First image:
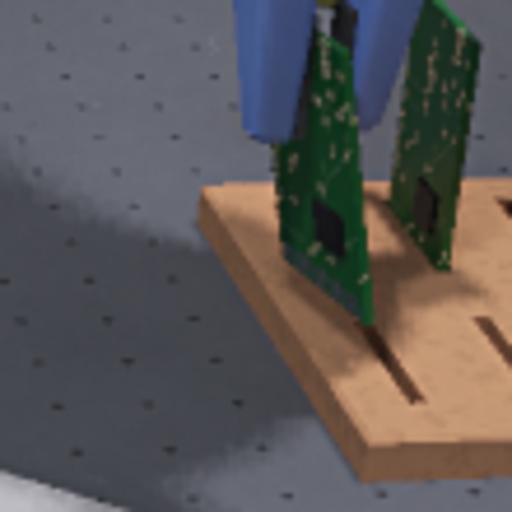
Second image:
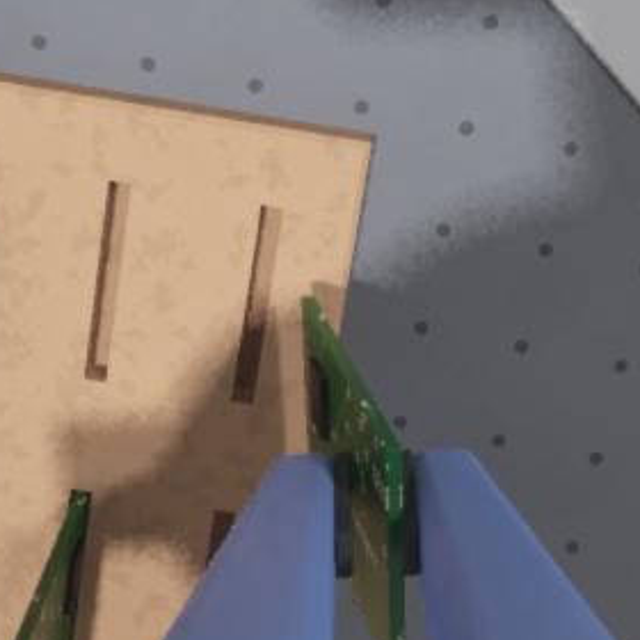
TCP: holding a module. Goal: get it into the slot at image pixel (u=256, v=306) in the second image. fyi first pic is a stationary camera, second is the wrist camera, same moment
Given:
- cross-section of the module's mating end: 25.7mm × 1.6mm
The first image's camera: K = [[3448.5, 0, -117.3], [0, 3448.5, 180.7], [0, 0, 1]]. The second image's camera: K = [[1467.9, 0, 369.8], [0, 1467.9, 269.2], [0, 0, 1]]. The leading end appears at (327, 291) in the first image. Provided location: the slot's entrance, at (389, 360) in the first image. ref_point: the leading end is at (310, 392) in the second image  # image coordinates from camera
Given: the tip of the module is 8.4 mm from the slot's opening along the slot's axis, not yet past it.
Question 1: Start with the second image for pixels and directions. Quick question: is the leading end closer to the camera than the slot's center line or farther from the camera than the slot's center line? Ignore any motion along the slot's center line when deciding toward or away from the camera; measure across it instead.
farther

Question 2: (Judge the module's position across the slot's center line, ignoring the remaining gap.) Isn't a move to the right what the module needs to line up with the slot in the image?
No

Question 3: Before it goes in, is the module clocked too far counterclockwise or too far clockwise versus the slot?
counterclockwise

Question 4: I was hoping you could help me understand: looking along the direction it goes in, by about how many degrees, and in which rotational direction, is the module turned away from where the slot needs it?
11° counterclockwise

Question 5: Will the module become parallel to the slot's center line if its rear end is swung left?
yes

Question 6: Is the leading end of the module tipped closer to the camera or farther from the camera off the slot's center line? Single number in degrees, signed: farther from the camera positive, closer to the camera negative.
0
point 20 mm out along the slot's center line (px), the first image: (406, 241)
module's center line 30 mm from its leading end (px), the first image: (311, 113)
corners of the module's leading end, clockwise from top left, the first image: (282, 259), (291, 256), (375, 323), (365, 327)
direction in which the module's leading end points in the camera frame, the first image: [0.14, 0.88, 0.45]
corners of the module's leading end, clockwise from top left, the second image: (300, 296), (313, 295), (320, 483), (308, 485)
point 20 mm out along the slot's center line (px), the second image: (247, 359)
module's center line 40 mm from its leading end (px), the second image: (384, 544)
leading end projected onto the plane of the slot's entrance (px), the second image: (312, 369)
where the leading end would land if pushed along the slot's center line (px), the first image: (321, 340)

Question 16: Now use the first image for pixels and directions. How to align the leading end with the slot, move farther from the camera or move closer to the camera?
closer
